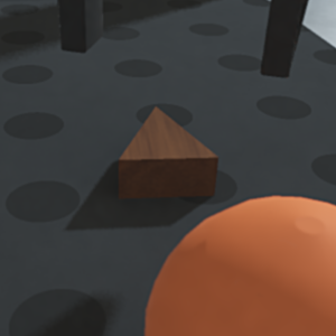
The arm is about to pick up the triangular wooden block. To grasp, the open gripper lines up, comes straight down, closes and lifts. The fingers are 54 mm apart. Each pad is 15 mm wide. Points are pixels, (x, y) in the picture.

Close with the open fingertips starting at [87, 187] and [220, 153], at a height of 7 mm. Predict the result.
It's held firmly, and lifts cleanly.
